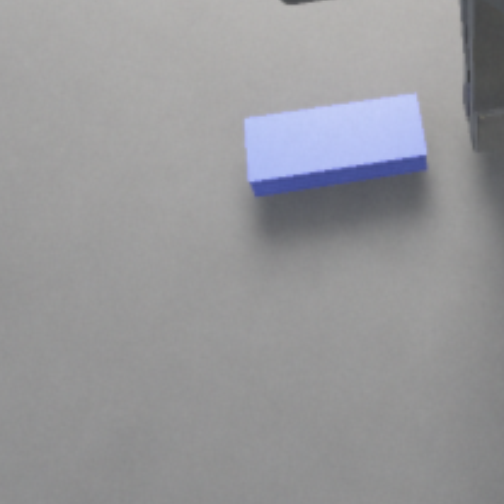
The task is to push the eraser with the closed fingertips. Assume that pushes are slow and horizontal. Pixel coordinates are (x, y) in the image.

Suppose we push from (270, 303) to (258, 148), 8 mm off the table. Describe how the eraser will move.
It slides, and turns clockwise by about 35° (seen from above).
